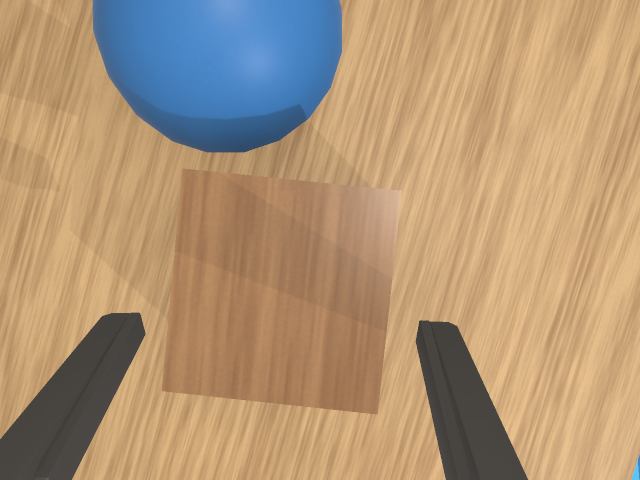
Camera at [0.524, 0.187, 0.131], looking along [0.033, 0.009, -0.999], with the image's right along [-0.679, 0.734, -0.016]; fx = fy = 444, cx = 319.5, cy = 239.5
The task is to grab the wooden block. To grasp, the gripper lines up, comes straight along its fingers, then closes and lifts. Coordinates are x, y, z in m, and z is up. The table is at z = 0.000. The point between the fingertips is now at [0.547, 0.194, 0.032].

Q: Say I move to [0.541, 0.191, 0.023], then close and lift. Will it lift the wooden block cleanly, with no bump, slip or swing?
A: Yes.
